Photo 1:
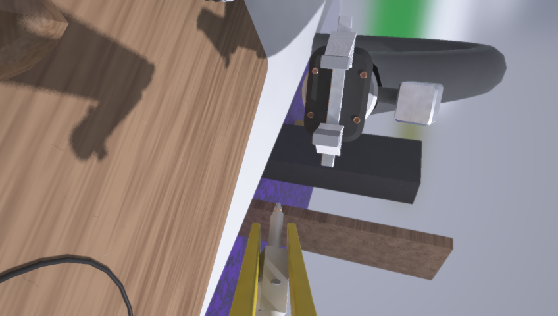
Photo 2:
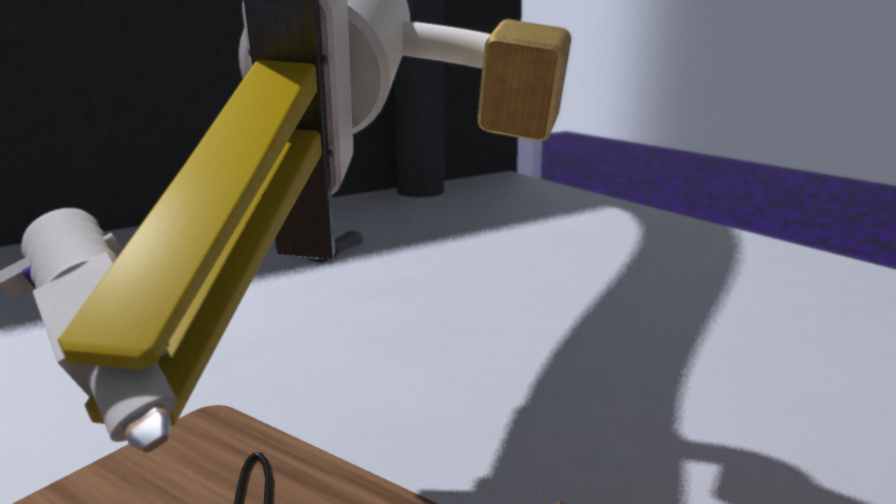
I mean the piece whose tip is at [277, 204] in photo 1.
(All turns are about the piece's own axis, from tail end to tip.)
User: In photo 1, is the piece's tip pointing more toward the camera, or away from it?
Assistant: away

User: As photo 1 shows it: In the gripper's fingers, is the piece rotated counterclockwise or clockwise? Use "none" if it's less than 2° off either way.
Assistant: clockwise
